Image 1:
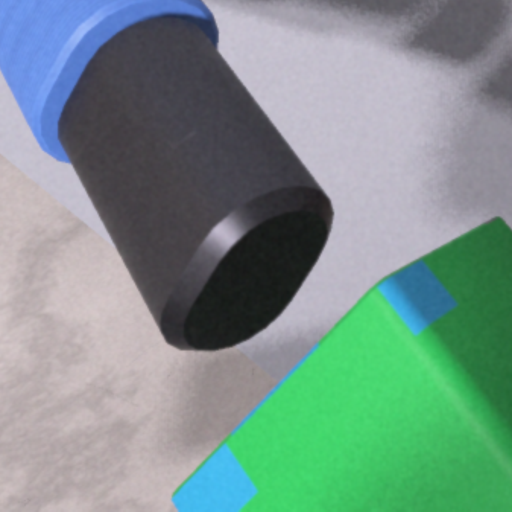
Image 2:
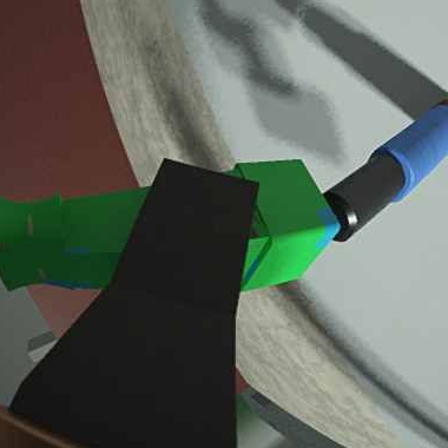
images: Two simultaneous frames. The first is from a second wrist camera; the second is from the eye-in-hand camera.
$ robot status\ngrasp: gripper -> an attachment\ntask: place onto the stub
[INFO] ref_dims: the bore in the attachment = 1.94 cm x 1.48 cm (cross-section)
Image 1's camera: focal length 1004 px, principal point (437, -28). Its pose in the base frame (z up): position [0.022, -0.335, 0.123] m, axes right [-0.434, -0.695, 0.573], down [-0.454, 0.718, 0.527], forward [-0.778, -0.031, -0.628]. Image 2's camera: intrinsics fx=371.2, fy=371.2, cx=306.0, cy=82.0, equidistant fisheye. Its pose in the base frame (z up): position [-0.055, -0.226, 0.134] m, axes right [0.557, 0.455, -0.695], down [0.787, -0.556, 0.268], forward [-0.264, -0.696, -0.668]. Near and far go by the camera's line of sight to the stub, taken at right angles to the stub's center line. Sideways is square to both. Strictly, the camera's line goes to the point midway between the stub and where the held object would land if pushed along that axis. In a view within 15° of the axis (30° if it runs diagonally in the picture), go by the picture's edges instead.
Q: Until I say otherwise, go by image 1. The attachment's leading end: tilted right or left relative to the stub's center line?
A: left
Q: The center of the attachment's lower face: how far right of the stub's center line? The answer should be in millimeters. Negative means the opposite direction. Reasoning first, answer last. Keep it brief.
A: Leading end at (345, 346), stub at (257, 282)
Gap along the axis ≈ 7.4 mm
Pushed straight on, it lands at (301, 281)
Its miss has a component of 37.0 px right
Scale that way ≈ 12.46 px/mm
Offset = 37.0 / 12.46 = 3.0 mm
Final answer: 3.0
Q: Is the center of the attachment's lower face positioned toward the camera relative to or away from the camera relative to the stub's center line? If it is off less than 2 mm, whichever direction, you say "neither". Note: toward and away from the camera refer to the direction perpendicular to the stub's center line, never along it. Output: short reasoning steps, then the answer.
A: Image 1: leading end at (345, 346), stub at (257, 282)
Image 2: leading end at (299, 221), stub at (330, 220)
Let g be the gap along the axis, d the offset away from image 1's camera, and s the offset to the right in image 1
s ≈ 3.0 mm
In image 1 it looks 8.3 mm out along the axis: 0.84 g + 0.53 d - 0.01 s = 8.3
In image 2 it looks -4.8 mm across the axis (down is positive): -0.91 d - 0.42 s = -4.8
Solving: g = 7.5 mm, d = 3.9 mm
Final answer: away
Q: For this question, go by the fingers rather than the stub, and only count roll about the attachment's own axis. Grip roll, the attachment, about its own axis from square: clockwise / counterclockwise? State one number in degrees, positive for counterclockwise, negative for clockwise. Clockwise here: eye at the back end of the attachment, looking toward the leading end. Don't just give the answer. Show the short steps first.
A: Across its leading end, its midline runs from (250, 442) to (449, 240)
Square in the fingers, that would run from (248, 444) to (451, 239)
So it's rolled about 2° counterclockwise
Final answer: 2
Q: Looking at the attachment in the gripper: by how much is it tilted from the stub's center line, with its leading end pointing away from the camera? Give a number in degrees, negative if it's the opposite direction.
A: -20
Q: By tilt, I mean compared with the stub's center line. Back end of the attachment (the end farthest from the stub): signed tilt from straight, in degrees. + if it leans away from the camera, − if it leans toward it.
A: 20°
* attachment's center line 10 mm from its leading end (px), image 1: (424, 451)
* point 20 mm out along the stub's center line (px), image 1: (389, 489)
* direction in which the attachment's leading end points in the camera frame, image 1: [-0.64, -0.69, 0.32]
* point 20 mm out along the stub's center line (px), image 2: (275, 260)
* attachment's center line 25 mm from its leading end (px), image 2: (209, 235)
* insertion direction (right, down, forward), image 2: [0.69, -0.27, 0.67]
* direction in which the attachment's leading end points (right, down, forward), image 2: [0.81, 0.05, 0.58]
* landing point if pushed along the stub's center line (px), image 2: (318, 208)
